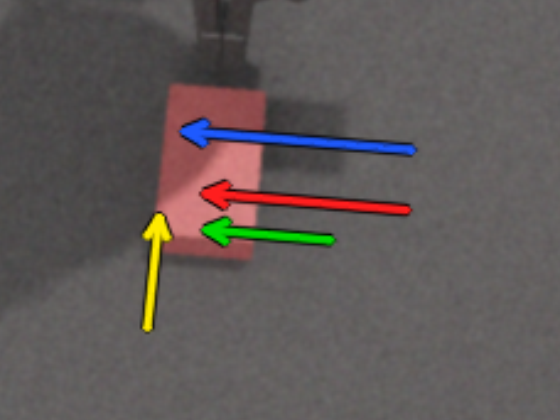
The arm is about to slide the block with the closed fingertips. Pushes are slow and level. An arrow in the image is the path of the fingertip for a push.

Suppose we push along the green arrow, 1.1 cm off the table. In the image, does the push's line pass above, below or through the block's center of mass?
Below it

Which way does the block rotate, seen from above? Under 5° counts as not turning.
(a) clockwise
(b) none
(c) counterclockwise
a
